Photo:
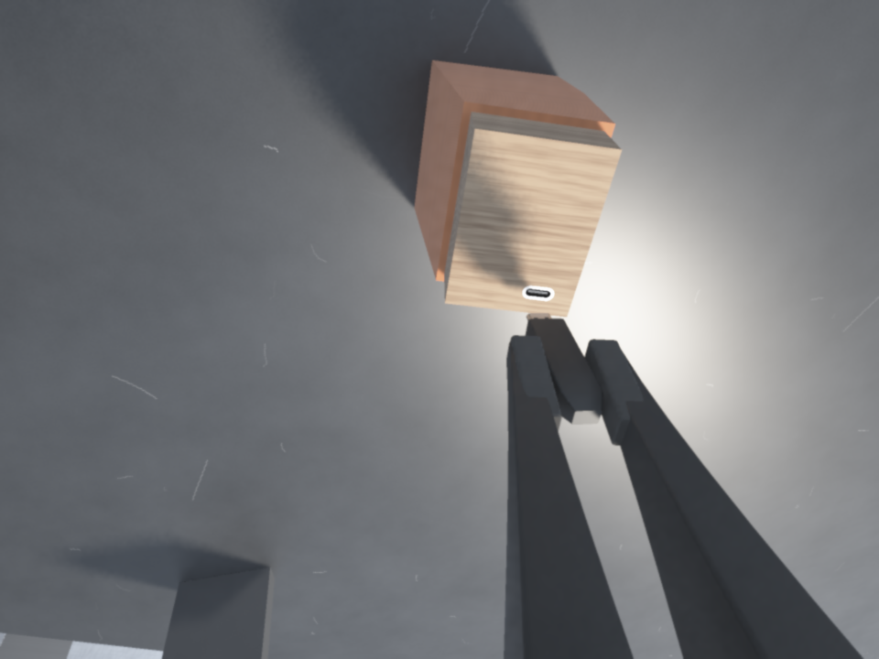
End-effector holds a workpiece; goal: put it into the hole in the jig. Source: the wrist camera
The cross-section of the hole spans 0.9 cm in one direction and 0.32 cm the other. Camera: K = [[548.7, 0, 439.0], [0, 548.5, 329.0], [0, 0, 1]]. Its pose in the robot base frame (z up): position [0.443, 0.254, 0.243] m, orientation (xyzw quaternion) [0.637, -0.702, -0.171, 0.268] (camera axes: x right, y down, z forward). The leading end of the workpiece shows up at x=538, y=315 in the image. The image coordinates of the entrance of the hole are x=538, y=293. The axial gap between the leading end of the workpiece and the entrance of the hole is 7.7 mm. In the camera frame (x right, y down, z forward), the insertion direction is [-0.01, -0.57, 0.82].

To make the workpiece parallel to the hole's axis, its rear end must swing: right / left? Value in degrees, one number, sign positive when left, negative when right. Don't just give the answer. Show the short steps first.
Tip at x=538, y=315
30 mm back along its center line: x=566, y=374
If it were straight, that would be at x=554, y=373
The difference has a component of 11.1 px right
At about 3.53 px/mm, that's 11.1 / 3.53 = 3.1 mm
Its rear end leans asin(3.1 / 30) = 6° that way, so its tip points left
Final answer: +6

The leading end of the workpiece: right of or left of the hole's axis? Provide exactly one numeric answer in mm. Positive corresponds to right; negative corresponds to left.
-2.1

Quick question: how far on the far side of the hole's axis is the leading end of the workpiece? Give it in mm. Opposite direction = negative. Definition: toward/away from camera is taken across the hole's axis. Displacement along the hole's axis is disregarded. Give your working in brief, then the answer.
Tip at x=538, y=315, hole at x=538, y=293
Gap along the axis ≈ 7.7 mm
Pushed straight in, it lands at x=534, y=303
Its miss has a component of 8.7 px away from the camera
Scale that way ≈ 2.44 px/mm
Offset = 8.7 / 2.44 = 3.6 mm
Final answer: +3.6

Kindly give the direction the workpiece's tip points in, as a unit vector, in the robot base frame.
[0.00, -0.03, -1.00]

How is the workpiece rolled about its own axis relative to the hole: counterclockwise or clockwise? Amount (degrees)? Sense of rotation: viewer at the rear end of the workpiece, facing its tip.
Counterclockwise, 4°

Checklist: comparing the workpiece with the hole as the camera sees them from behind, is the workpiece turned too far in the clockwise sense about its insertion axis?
No

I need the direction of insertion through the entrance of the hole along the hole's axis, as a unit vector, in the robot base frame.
[-0.03, -0.15, -0.99]

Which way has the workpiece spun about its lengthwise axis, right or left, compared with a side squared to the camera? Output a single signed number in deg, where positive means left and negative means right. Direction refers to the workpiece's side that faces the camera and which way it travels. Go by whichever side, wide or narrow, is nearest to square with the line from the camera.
-30

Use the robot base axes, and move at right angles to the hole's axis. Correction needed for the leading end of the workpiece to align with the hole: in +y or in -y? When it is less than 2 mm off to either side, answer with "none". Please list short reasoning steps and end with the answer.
Move right ≈ 2.1 mm, along [0.29, -0.95, 0.14]
Move away from the camera ≈ -3.6 mm, along [-0.96, -0.28, 0.07]
y: 2.1 × -0.95 + -3.6 × -0.28 = -1.0 mm
Final answer: none

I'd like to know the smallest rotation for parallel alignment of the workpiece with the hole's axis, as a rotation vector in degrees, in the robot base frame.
[-7, 1, 0]

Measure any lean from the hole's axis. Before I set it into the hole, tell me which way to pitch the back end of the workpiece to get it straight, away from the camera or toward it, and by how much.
Toward the camera by 3°
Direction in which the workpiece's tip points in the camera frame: [-0.13, -0.58, 0.80]
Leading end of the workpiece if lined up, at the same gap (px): x=541, y=305
